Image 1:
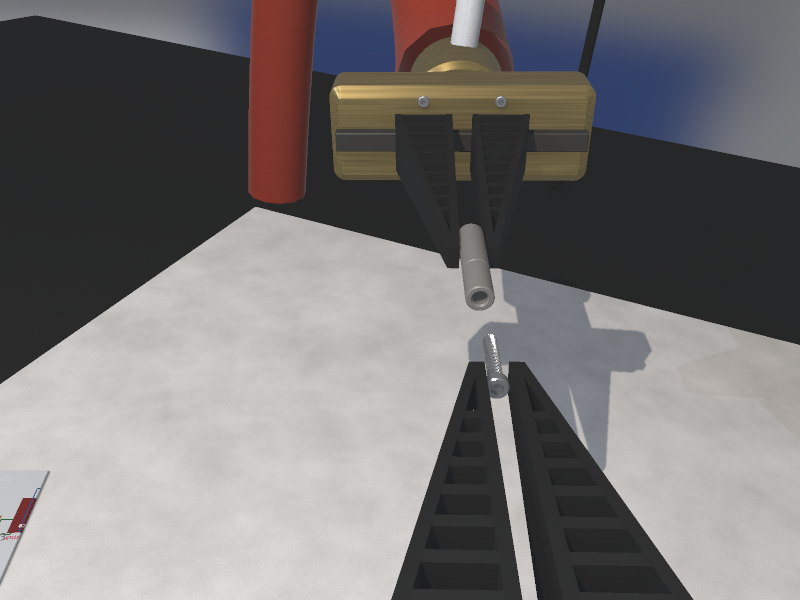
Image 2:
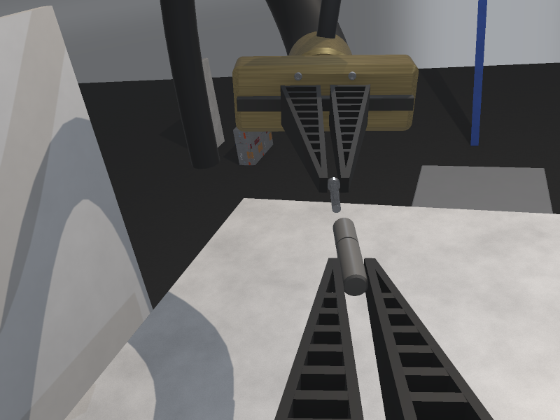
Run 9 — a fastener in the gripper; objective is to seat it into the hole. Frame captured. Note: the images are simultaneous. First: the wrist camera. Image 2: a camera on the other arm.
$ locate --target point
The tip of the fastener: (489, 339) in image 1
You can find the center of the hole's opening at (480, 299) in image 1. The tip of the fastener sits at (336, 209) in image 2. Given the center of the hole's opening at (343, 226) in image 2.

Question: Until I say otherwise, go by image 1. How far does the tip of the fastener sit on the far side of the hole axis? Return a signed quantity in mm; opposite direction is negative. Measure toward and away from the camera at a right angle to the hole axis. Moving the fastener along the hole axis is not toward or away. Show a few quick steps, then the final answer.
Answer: Image 1: tip at (489, 339), hole at (480, 299)
Image 2: tip at (336, 209), hole at (343, 226)
Let g be the gap along the axis, d the offset away from image 1's camera, and s the offset to the right in image 1
s ≈ 0.9 mm
In image 1 it looks 11.4 mm out along the axis: 0.55 g + 0.84 d = 11.4
In image 2 it looks 8.0 mm out along the axis: 0.49 g - 0.8 d + 0.33 s = 8.0
Solving: g = 18.3 mm, d = 1.6 mm
Answer: 1.6
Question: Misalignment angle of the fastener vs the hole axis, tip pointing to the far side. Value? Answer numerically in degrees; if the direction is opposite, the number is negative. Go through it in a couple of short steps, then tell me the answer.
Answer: Tip at (489, 339)
20 mm back along its center line: (495, 380)
If it were straight, that would be at (497, 386)
The difference has a component of 5.9 px to the near side
At about 3.09 px/mm, that's 5.9 / 3.09 = 1.9 mm
Its back end leans asin(1.9 / 20) = 5° that way, so its tip points to the far side
Answer: 5
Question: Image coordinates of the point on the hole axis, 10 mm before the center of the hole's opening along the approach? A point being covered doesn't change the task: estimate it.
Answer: (483, 318)
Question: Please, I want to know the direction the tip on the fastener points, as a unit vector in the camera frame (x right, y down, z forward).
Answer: [0.03, -0.46, 0.88]
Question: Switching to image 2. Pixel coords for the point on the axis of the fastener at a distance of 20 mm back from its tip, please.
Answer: (333, 186)
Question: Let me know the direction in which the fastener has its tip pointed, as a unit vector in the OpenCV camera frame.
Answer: [-0.03, 0.54, -0.84]
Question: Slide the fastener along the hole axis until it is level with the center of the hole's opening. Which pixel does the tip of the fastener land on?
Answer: (340, 229)
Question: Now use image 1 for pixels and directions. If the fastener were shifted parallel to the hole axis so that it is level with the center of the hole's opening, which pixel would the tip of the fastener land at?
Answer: (484, 303)
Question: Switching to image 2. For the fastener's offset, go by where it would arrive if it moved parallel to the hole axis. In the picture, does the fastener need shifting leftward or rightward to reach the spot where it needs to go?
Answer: It needs shifting rightward.
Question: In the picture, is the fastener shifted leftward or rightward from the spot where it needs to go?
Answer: It's shifted leftward.
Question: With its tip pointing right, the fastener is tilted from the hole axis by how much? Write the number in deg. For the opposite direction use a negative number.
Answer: -2
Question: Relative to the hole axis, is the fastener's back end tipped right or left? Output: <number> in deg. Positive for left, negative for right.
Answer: -2
